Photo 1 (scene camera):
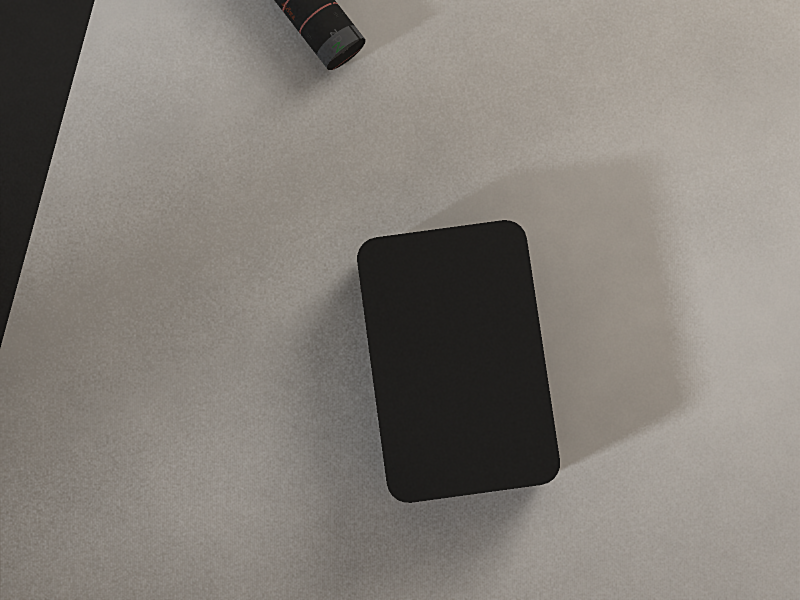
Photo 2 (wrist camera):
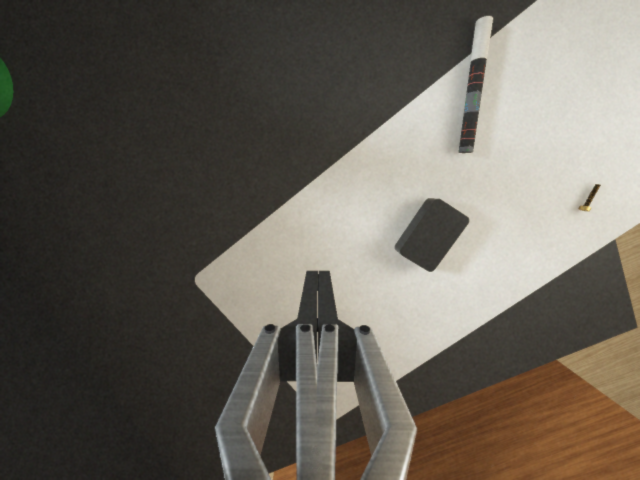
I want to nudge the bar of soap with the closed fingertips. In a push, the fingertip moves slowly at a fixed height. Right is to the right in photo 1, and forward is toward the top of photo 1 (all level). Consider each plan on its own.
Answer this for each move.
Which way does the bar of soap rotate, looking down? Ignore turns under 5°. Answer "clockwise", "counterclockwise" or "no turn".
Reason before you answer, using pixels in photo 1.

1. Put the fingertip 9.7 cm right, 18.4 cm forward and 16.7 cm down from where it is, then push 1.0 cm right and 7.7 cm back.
Center of mass: (456, 362)
Path: (416, 91) to (449, 323)
The line of the push goes through the center of mass.
That leaves almost no lever to turn it.
Answer: no turn

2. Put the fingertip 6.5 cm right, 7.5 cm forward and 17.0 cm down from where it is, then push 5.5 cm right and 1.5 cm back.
Center of mass: (456, 362)
Path: (317, 424) to (488, 470)
Looking along the push, its line passes 3.1 cm right of the center of mass.
Pushing on the right turns it counterclockwise.
Answer: counterclockwise

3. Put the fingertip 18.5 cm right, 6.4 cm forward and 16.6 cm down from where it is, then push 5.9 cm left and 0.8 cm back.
Center of mass: (456, 362)
Path: (694, 459) to (508, 485)
Looking along the push, its line passes 4.1 cm left of the center of mass.
Pushing on the left turns it clockwise.
Answer: clockwise

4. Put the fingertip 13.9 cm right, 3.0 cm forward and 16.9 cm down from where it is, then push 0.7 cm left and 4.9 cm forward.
Center of mass: (456, 362)
Path: (548, 565) to (526, 411)
Looking along the push, its line passes 2.1 cm right of the center of mass.
Pushing on the right turns it counterclockwise.
Answer: counterclockwise

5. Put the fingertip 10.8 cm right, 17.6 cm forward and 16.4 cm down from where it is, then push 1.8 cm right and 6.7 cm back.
Center of mass: (456, 362)
Path: (448, 114) to (506, 319)
Looking along the push, its line passes 1.9 cm left of the center of mass.
Pushing on the left turns it clockwise.
Answer: clockwise

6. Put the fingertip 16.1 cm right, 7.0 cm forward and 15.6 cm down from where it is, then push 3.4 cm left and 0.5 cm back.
Center of mass: (456, 362)
Path: (623, 438) to (515, 453)
Looking along the push, its line passes 3.1 cm left of the center of mass.
Pushing on the left turns it clockwise.
Answer: clockwise
